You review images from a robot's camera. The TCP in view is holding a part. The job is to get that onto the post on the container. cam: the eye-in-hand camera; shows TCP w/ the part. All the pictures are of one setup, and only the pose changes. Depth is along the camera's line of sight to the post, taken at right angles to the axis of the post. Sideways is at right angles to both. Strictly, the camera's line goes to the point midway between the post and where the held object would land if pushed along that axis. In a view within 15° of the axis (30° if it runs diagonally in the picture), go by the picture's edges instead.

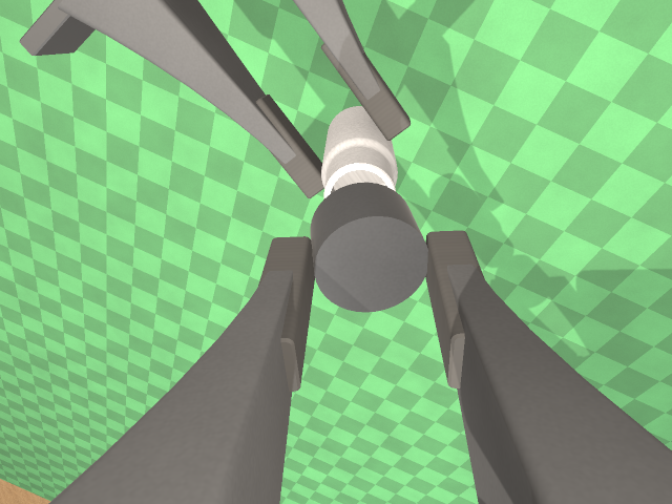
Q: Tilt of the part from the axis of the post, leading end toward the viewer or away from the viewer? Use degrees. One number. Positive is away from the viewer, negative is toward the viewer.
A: -3

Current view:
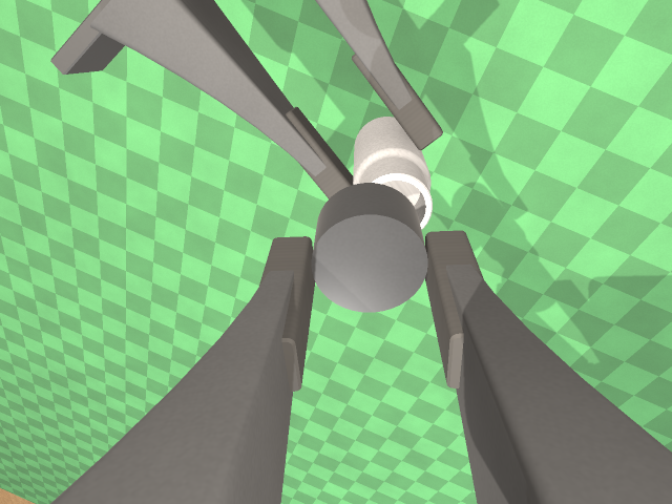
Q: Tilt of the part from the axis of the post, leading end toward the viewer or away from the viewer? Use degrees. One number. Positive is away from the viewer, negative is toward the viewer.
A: -2

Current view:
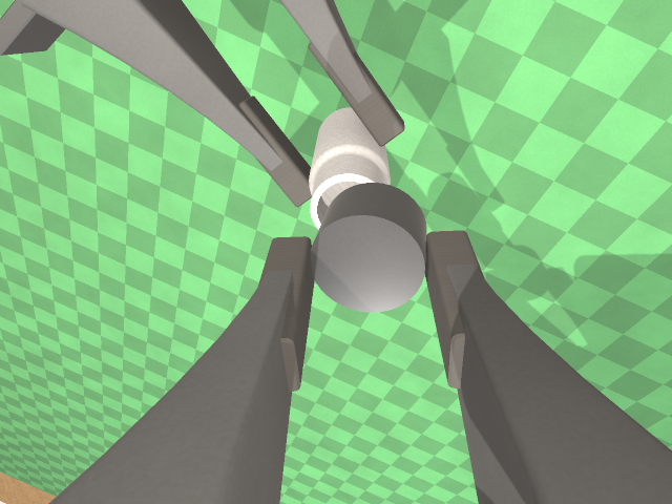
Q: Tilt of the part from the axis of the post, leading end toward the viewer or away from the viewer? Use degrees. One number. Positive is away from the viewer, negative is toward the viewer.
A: 0

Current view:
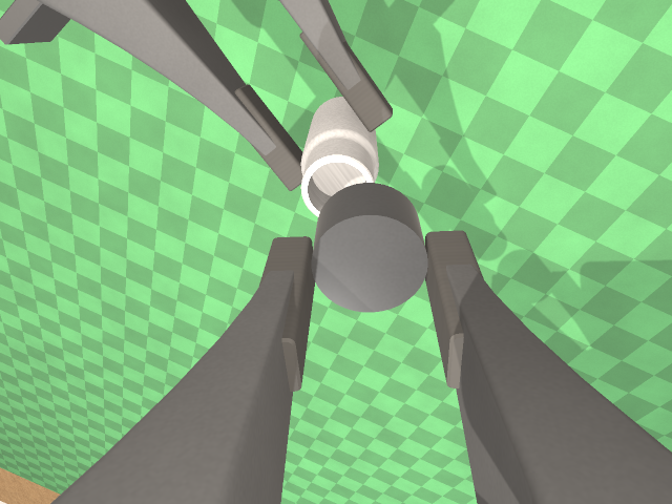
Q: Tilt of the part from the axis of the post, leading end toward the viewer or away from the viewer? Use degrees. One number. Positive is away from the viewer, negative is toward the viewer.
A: 0

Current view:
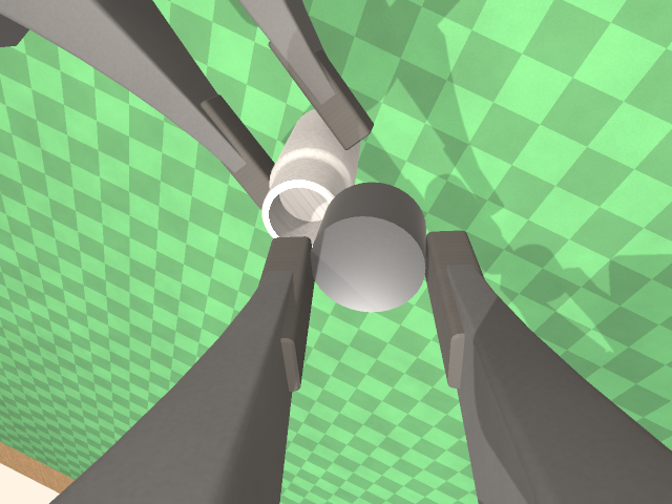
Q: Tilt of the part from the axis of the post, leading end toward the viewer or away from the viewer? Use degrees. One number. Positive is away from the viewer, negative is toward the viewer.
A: -2

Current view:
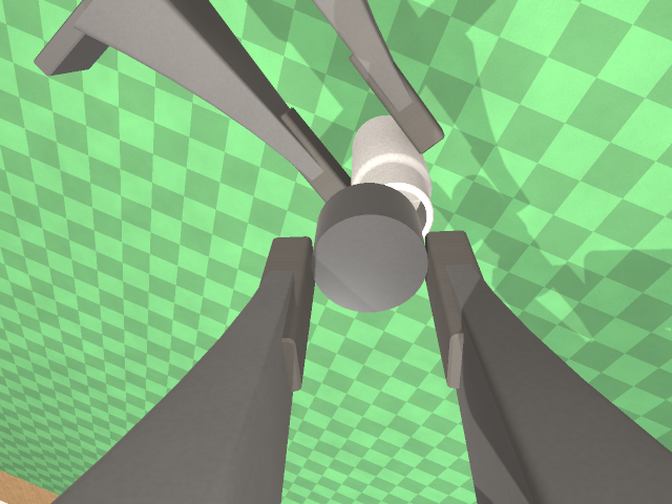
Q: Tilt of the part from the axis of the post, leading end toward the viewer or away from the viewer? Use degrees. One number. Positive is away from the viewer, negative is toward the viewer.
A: 0

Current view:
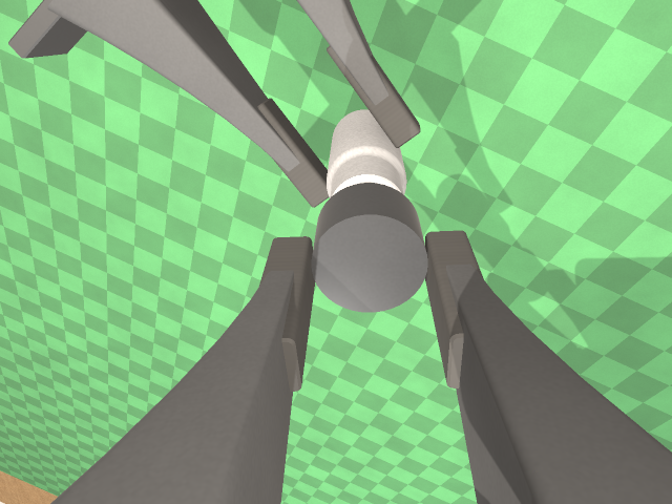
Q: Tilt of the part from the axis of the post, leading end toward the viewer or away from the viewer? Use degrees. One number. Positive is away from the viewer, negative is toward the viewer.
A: 0

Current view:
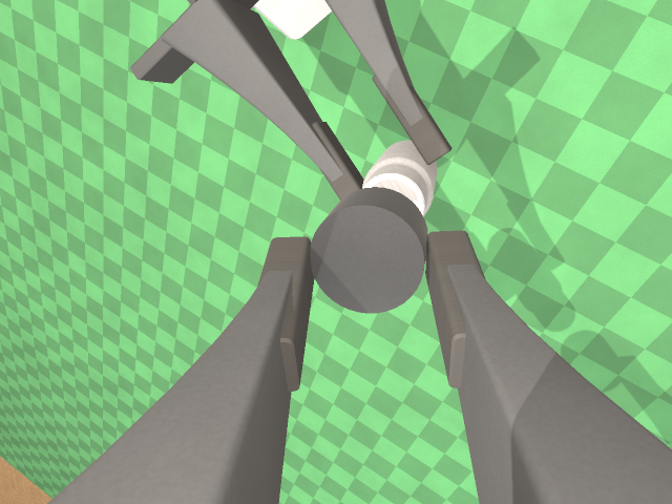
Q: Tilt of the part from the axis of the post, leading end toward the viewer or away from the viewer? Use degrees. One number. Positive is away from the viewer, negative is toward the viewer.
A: 0
